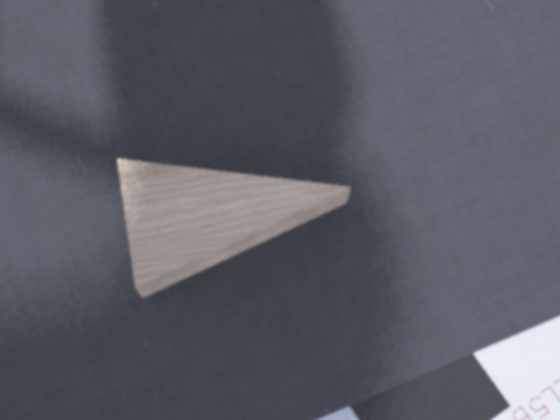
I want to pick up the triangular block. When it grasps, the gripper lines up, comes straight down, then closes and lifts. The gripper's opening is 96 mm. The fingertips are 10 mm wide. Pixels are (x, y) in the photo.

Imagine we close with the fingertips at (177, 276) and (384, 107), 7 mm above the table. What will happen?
A finger hits the triangular block on the way in.
